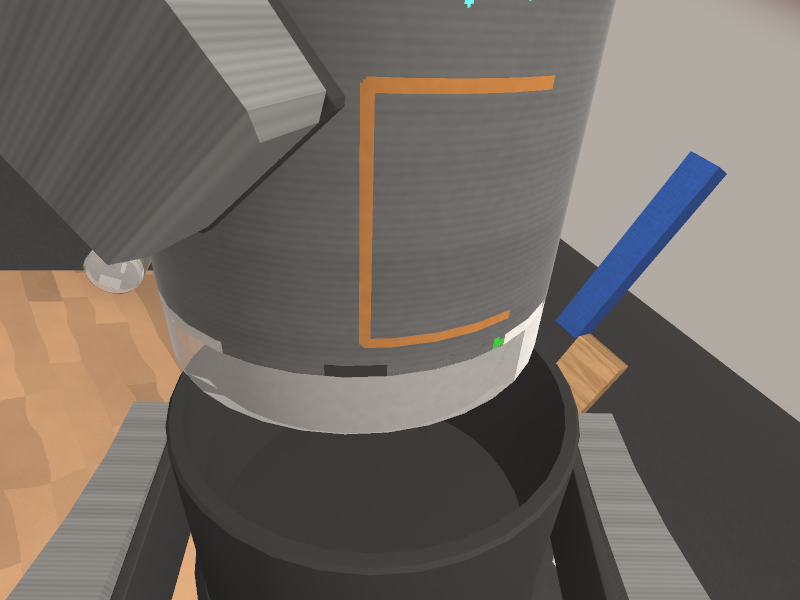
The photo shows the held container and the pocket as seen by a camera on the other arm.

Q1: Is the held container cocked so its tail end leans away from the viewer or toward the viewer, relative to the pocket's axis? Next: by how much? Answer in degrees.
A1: 0°
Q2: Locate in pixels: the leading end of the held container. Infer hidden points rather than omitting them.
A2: (359, 317)
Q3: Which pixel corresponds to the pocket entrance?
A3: (377, 378)
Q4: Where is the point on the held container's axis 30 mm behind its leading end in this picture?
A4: (360, 38)
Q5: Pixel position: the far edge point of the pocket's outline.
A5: (376, 287)
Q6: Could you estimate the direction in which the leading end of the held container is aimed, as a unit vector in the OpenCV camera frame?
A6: [-0.05, 0.85, 0.52]
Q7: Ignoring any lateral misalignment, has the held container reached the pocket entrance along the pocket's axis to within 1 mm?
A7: no
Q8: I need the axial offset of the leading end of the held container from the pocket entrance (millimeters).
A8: 9.3 mm
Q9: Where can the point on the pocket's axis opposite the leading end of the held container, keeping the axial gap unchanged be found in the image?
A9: (379, 319)
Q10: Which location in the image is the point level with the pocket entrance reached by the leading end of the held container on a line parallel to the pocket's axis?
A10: (358, 376)
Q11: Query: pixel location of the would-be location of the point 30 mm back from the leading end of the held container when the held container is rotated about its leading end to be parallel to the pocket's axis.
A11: (360, 38)
